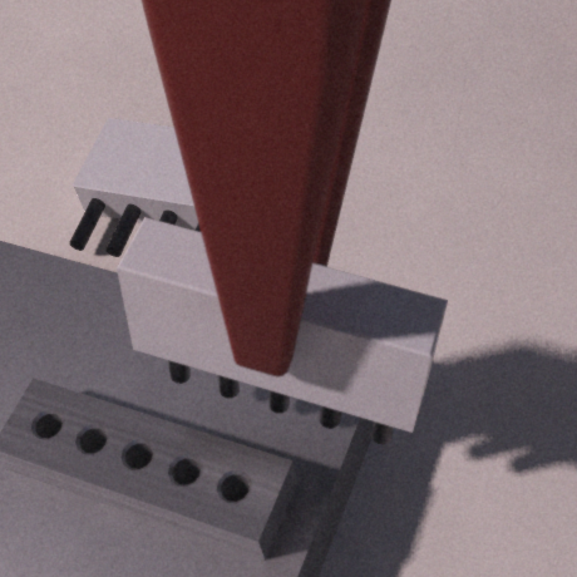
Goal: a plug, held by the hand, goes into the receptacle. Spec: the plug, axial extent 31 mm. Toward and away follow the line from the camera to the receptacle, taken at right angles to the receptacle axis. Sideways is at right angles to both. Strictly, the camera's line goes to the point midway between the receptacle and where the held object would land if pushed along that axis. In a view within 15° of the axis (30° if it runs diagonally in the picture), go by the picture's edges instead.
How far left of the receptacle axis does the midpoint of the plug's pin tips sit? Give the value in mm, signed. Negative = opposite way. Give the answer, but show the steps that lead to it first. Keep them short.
Leading end at [279, 404], receptacle at [138, 454]
Gap along the axis ≈ 2.2 mm
Pushed straight in, it lands at [280, 411]
Its miss has a component of 148.6 px right
Scale that way ≈ 6.64 px/mm
Offset = 148.6 / 6.64 = 22.4 mm
Answer: -22.4
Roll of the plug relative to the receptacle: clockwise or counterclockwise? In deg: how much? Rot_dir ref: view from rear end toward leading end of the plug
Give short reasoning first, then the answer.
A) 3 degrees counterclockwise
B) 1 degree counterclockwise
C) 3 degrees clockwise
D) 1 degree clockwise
Across its leading end, its midline runs from [171, 372] to [391, 437]
Matched to the receptacle, that would run from [174, 366] to [389, 443]
So it's rolled about 3° counterclockwise
Answer: A
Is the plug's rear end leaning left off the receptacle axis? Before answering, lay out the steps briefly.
Leading end at [279, 404]
10 mm back along its center line: [279, 369]
If it were straight, that would be at [271, 370]
The difference has a component of 8.6 px right
At about 6.99 px/mm, that's 8.6 / 6.99 = 1.2 mm
Its rear end leans asin(1.2 / 10) = 7° that way, so its leading end points left
Answer: No
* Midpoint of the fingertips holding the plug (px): [280, 322]
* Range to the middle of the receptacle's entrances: 15.3 cm
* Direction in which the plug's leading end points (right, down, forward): [-0.03, 0.58, 0.81]
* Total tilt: 7 degrees
